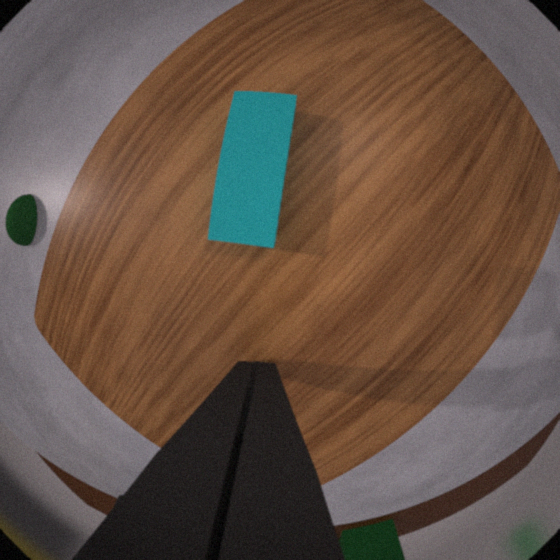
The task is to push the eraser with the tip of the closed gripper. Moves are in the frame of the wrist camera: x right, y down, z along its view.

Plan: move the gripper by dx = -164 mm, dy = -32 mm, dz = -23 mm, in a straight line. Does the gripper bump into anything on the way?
No.

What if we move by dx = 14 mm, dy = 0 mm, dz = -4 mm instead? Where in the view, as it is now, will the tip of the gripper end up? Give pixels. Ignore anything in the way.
(289, 370)
